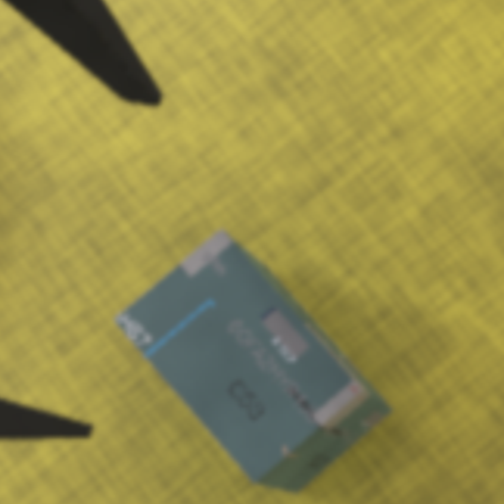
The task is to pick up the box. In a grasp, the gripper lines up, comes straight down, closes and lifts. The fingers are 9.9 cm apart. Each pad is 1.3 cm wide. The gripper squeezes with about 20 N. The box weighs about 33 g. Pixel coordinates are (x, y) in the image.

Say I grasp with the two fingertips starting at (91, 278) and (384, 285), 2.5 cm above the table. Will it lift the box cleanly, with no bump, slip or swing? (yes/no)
no
